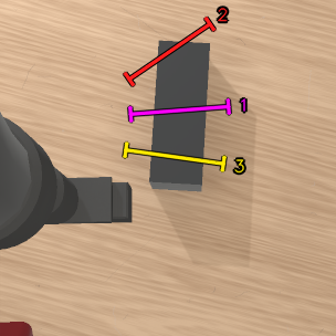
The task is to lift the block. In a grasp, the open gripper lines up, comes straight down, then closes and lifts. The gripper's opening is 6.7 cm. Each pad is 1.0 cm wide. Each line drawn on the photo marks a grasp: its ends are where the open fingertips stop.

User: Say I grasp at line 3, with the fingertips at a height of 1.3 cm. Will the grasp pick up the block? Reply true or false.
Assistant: true
